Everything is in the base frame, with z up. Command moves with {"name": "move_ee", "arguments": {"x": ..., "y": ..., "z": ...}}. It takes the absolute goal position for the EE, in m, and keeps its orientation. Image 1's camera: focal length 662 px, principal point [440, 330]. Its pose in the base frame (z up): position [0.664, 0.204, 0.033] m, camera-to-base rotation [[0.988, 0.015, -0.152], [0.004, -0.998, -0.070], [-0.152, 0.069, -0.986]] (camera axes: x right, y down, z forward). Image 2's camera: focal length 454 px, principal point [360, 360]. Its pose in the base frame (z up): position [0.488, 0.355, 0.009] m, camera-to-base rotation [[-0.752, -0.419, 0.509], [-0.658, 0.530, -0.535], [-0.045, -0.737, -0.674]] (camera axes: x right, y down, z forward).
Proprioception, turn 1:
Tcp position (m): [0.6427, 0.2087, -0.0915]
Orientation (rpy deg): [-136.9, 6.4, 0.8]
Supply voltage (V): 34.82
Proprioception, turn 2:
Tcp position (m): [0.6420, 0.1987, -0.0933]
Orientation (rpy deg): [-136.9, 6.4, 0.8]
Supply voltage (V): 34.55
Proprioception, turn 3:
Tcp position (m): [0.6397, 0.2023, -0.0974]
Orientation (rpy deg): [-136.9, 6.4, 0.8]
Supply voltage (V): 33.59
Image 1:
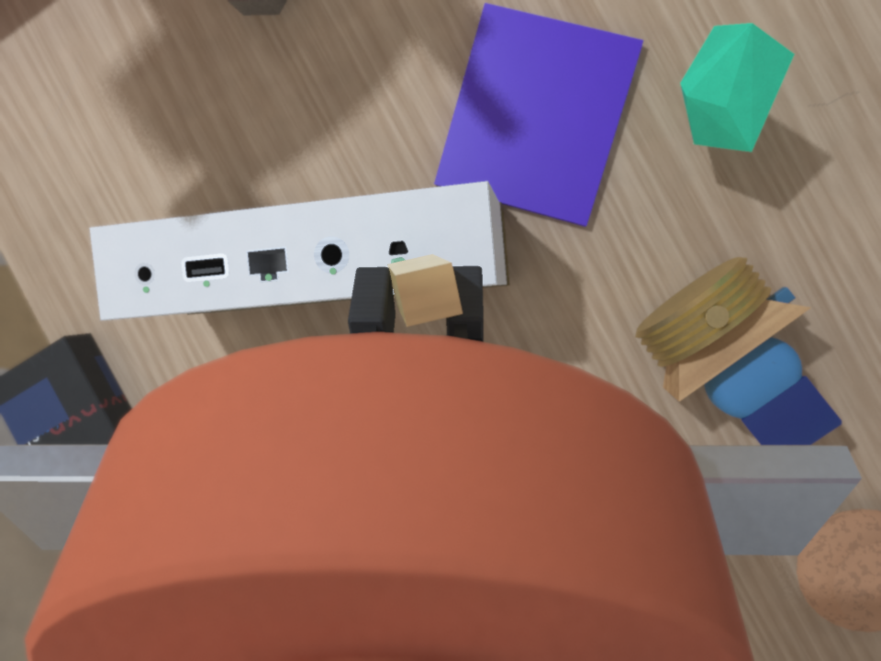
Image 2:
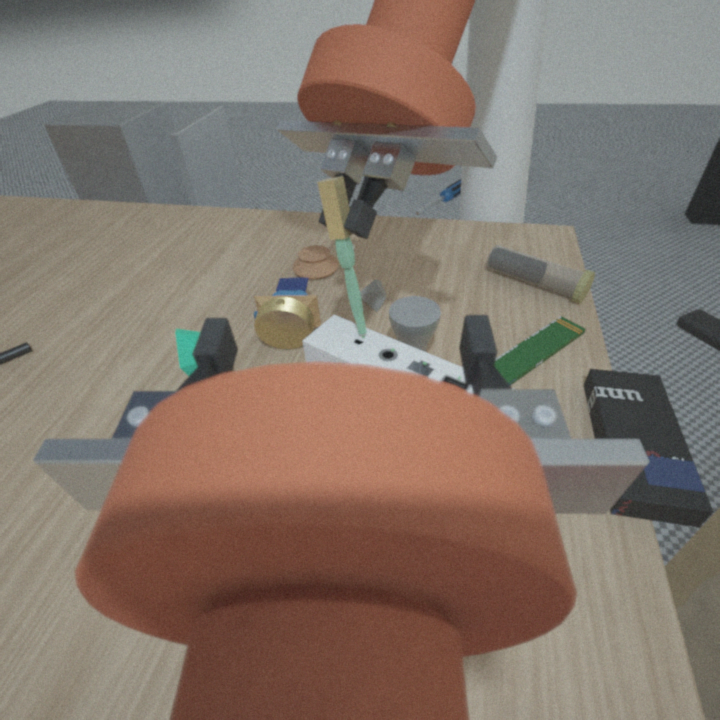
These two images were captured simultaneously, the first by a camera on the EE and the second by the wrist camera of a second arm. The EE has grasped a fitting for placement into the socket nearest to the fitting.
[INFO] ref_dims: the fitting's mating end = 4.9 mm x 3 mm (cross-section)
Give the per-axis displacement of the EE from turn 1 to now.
[-0.0030, -0.0064, -0.0059]

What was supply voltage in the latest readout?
33.59 V

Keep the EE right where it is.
{"name": "move_ee", "arguments": {"x": 0.6397, "y": 0.2023, "z": -0.0974}}
